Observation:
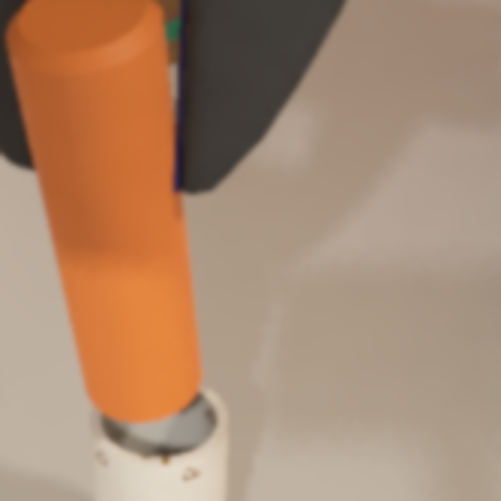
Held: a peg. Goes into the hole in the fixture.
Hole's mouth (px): [158, 418]
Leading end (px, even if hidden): [144, 383]
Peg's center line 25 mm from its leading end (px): [127, 284]
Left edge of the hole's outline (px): [100, 418]
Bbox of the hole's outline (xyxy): [100, 382, 217, 457]
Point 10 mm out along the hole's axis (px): [158, 374]
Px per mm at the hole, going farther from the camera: 3.6
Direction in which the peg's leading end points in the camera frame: [0.16, 0.64, 0.75]
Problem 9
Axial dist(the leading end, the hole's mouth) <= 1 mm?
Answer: No
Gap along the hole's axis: 7.4 mm
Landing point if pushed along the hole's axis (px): [144, 415]
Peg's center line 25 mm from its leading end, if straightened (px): [141, 263]
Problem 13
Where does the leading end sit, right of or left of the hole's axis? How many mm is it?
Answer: 2.5 mm left
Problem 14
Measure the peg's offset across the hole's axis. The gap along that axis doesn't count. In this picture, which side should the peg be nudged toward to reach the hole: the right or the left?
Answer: It should be nudged toward the right.
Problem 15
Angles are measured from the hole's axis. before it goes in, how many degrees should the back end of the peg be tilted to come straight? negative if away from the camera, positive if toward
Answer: -11.8°
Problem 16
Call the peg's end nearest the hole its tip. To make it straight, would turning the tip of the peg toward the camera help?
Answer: Yes
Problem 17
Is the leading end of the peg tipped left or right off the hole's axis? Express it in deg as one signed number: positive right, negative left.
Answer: 5.4
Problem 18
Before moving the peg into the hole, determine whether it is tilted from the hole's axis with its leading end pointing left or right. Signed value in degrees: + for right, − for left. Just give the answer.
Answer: 5.4
